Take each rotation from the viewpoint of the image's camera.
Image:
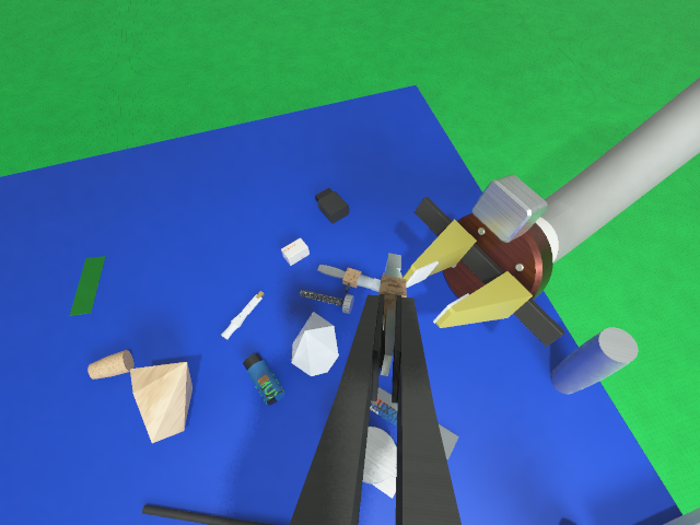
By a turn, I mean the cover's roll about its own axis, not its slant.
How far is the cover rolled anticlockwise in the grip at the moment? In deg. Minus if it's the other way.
-7.1
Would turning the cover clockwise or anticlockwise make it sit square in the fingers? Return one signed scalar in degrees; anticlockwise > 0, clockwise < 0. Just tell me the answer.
7.1
